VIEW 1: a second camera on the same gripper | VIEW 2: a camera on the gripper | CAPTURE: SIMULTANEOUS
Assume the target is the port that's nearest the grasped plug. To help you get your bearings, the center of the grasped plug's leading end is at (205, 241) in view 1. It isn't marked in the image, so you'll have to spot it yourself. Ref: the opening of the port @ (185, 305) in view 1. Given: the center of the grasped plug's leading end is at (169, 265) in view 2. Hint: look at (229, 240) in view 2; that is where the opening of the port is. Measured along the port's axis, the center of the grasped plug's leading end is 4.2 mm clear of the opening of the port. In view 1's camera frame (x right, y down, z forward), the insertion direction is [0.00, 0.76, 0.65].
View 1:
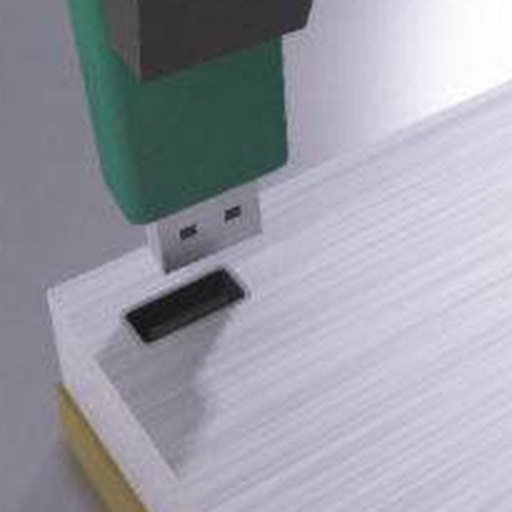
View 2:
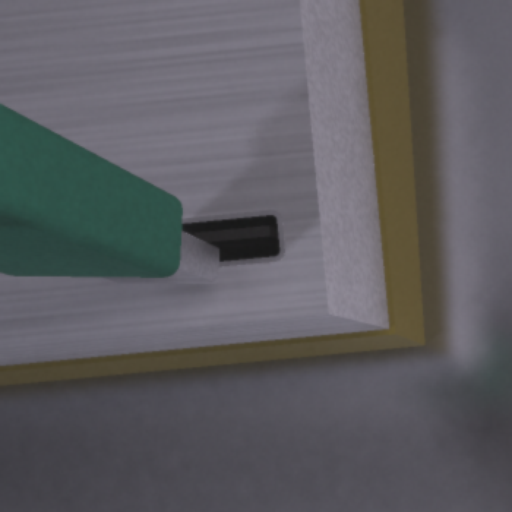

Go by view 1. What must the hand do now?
Tilt the grasped plug's rear end 5° away from the camera, pivoting on its tip. Roll it 5° counterclockwise, as seen from its rear end. Shift the grasped plug 0.28 cm left and 0.54 cm towards the camera. Then guide it straight in.
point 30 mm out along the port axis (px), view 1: (166, 97)
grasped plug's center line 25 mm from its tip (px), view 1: (185, 83)
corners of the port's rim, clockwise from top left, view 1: (122, 315), (223, 266), (247, 296), (146, 346)
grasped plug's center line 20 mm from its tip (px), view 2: (34, 212)
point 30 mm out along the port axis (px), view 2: (11, 166)
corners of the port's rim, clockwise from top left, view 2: (177, 224), (276, 214), (280, 256), (181, 265)
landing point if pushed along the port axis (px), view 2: (193, 271)
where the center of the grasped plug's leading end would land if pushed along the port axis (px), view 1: (207, 267)

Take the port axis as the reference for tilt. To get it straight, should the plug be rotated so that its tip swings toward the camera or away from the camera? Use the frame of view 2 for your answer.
Toward the camera

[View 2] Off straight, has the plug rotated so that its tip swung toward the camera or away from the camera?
Away from the camera
